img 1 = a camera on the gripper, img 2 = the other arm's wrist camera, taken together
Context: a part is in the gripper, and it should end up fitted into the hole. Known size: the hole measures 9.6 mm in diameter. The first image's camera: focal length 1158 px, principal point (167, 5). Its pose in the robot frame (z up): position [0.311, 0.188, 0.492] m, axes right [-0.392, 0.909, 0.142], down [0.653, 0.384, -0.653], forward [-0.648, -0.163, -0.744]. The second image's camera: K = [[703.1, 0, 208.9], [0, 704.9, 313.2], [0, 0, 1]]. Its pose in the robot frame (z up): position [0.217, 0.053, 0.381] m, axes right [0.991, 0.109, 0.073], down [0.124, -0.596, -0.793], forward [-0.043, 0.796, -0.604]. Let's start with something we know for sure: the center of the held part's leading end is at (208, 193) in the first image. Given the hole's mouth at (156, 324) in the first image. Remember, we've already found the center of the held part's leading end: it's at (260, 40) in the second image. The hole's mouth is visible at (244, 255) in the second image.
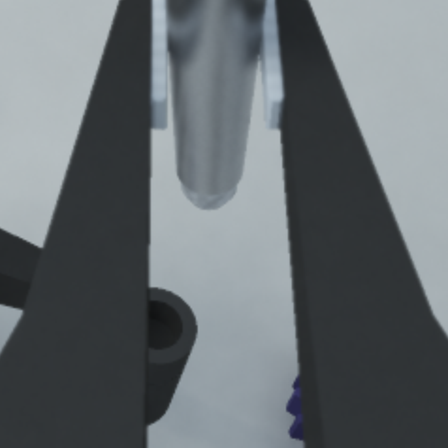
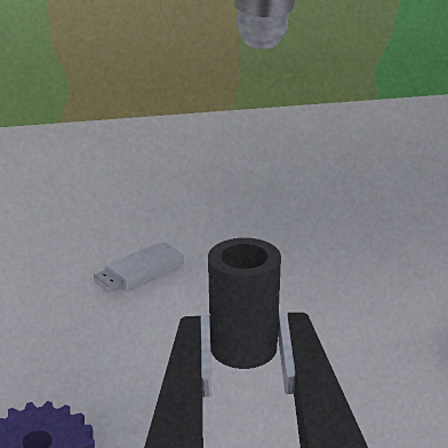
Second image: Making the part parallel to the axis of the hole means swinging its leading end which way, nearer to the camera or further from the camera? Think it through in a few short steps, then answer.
If it were straight, the part would be seen about 75° from end-on
It's seen about 65° from end-on
Its back end leans 75 - 65 = 10° nearer to the camera, so its leading end points further from the camera
Answer: nearer

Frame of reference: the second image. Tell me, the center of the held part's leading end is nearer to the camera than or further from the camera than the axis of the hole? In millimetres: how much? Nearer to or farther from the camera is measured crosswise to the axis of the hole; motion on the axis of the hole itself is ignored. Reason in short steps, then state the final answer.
The second image: leading end at (260, 40), hole at (244, 255)
The first image: leading end at (208, 193), hole at (156, 324)
Let g be the gap along the axis, d the offset away from the second image's camera, and s the offset to the right in the second image
s ≈ 2.5 mm
In the second image it looks 36.3 mm out along the axis: 0.85 g + 0.52 d - 0.01 s = 36.3
In the first image it looks 1.0 mm across the axis (right is positive): 1.0 d - 0.05 s = 1.0
Solving: g = 42.0 mm, d = 1.1 mm
Answer: further, 1.1 mm

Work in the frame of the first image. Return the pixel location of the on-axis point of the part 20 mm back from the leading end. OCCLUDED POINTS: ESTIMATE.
(211, 104)

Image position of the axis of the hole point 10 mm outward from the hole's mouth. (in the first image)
(166, 293)

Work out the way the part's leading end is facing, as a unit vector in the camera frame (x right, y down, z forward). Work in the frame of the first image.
[0.00, 0.72, 0.69]

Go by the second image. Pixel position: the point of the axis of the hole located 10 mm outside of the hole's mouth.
(244, 211)

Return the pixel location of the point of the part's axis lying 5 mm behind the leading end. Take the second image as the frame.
(263, 11)

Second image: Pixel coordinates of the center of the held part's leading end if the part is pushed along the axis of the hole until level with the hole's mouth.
(256, 253)

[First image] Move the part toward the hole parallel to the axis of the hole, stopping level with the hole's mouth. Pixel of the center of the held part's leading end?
(156, 338)

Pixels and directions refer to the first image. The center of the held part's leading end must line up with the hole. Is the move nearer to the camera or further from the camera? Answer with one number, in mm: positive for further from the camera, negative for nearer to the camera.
2.5

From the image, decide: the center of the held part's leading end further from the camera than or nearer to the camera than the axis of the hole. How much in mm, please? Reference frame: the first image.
nearer, 2.5 mm
